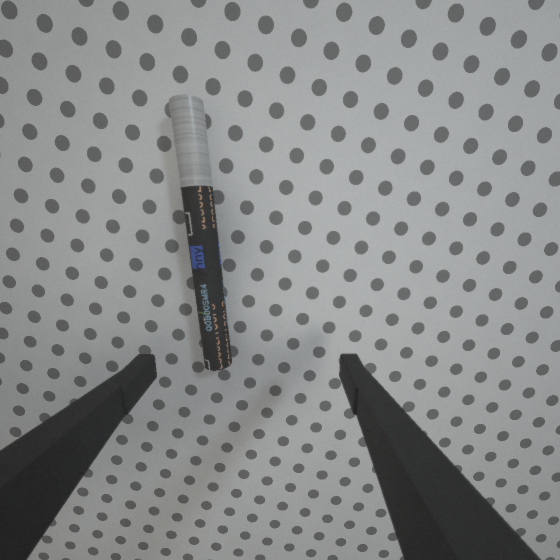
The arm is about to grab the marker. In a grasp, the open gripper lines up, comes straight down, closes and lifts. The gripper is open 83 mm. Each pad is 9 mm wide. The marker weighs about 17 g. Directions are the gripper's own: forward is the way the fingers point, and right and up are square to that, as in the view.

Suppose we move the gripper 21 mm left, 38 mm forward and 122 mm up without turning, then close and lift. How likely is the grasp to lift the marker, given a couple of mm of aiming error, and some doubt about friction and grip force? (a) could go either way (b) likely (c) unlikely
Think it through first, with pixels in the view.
Open fingertips: (123, 102) and (290, 101)
Their height above the table: 6 mm
Way in: clear.
The fingers overlap it by 11 mm from their tips.
Width at the pads: 15 mm
Once gripped, the pads press on it head-on.
Weight: about 17 g
Center of mass: (204, 245), 69 mm horizontally from the middle of where it's gripped
The pads can hold that.
Answer: b

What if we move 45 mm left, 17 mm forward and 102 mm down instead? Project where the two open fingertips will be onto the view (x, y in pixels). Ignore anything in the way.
(109, 508) and (249, 508)

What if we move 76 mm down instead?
(171, 501) and (333, 501)

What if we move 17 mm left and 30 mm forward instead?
(149, 337) and (298, 337)

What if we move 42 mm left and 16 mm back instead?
(32, 386) and (241, 386)

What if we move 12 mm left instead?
(131, 365) and (313, 365)

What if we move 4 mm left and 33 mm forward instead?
(174, 335) and (320, 335)

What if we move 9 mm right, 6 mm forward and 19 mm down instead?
(182, 394) and (352, 394)
